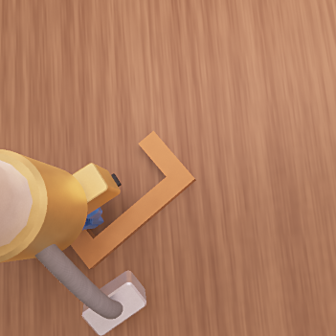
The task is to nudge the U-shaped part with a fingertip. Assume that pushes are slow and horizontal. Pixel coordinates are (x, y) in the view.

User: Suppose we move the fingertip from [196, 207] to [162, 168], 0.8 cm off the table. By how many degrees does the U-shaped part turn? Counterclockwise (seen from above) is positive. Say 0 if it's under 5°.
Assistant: 24
